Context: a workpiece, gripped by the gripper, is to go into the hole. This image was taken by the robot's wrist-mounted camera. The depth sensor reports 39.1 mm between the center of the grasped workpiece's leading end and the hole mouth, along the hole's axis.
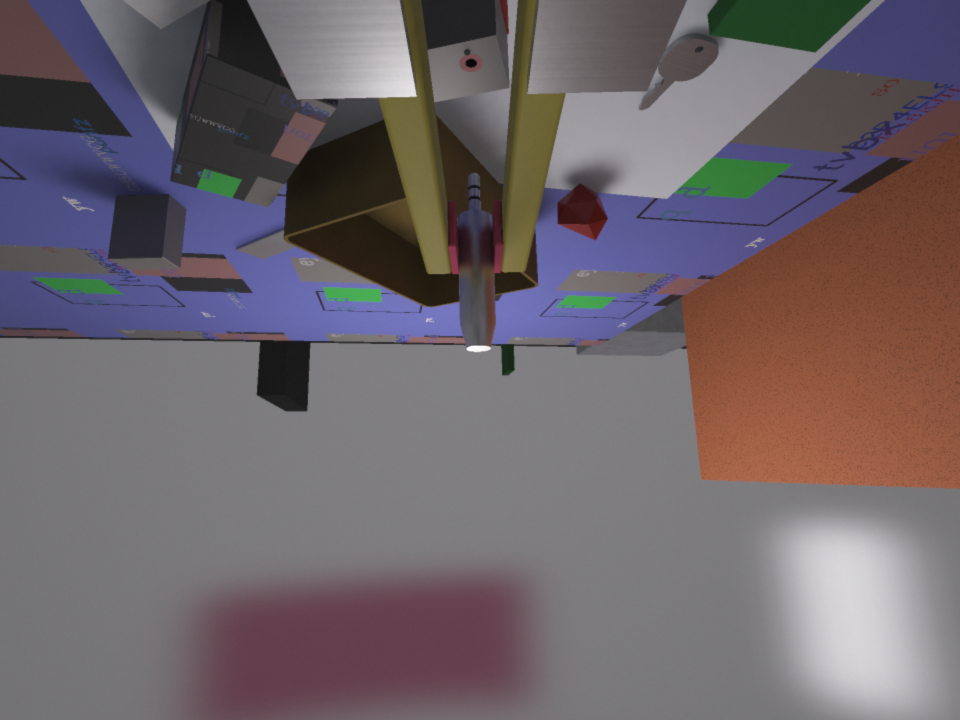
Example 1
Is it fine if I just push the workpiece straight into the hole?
Yes. It's lined up and straight, so slide it straight in.
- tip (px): (473, 175)
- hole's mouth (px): (471, 63)
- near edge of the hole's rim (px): (471, 58)
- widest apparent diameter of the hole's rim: 12 px
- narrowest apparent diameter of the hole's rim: 9 px
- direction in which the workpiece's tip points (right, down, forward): [-0.03, -0.98, 0.21]
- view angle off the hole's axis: 48°
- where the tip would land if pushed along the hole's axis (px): (470, 63)
